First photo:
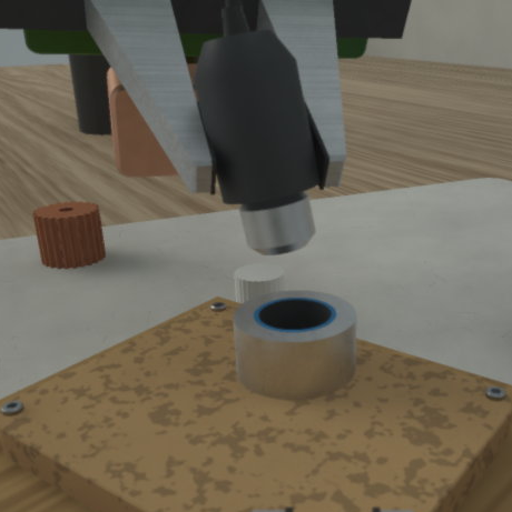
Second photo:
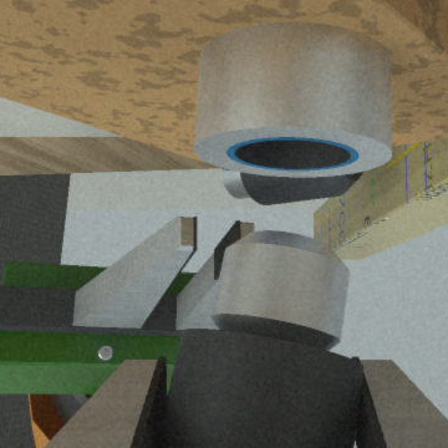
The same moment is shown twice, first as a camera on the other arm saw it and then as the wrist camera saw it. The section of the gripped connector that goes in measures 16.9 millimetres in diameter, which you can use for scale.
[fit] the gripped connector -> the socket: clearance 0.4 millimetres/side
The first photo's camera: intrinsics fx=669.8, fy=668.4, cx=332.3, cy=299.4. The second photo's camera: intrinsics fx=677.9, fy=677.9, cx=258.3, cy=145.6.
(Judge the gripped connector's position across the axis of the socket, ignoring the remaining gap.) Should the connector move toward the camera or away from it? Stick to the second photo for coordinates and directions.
away
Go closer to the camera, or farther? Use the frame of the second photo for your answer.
Farther.
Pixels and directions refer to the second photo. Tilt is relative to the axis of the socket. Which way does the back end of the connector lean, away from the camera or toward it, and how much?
Toward the camera, 8 degrees.
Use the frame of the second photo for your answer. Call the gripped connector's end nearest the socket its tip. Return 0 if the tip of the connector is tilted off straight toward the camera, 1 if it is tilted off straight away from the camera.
1
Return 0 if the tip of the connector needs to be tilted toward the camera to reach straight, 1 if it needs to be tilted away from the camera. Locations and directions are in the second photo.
0
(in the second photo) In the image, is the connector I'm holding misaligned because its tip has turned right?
Yes
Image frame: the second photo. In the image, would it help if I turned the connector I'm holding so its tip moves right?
No
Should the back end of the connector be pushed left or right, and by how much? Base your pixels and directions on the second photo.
Right, 8°
